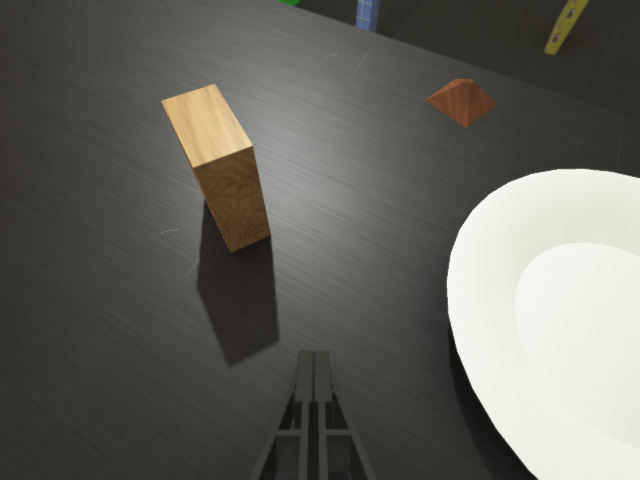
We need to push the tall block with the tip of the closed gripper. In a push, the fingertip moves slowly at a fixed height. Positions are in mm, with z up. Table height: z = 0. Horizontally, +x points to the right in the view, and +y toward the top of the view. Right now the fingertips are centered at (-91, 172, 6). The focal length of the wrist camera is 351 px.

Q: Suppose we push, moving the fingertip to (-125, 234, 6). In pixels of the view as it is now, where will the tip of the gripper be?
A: (248, 232)

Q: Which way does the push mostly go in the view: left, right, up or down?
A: up

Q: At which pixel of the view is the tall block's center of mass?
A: (223, 177)

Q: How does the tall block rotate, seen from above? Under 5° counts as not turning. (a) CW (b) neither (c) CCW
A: b
